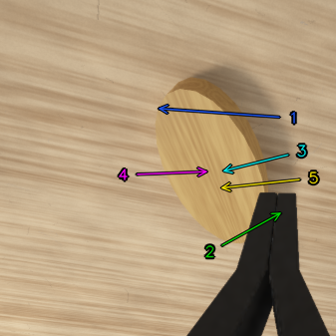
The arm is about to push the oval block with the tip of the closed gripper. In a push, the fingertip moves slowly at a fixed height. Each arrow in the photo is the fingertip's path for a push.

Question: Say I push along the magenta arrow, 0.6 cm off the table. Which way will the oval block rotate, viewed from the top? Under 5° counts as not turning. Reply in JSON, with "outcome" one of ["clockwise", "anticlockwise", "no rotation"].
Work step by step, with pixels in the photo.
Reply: The push goes from (137, 174) to (206, 171).
In the photo, it goes mostly right.
The center of mass is at (219, 173).
The push's line passes through the center of mass.
Pushing right, through the center of mass, slides it with almost no turn.
Answer: {"outcome": "no rotation"}
